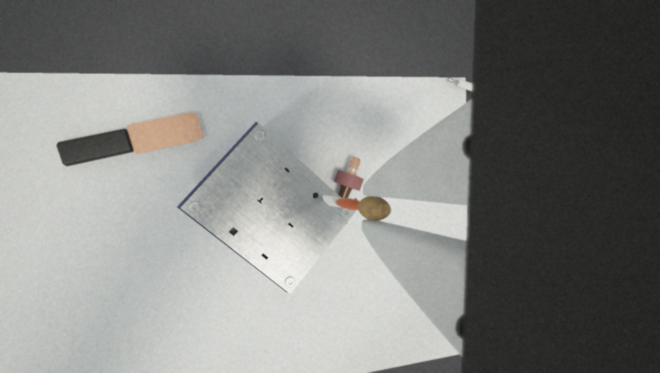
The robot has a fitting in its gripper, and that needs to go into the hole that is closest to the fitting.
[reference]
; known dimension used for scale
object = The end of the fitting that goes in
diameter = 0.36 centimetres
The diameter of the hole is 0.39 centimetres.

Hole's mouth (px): (315, 195)
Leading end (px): (321, 199)
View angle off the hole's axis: 15.3°
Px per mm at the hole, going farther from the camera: 1.5
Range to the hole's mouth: 22.0 cm
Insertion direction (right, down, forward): [-0.30, 0.00, 0.95]
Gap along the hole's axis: 2 mm
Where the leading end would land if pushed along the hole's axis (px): (320, 199)
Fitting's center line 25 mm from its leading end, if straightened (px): (334, 200)
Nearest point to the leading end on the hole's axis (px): (316, 195)
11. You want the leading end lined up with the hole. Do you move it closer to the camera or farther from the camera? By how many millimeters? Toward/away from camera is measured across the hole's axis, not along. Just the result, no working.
4 mm closer
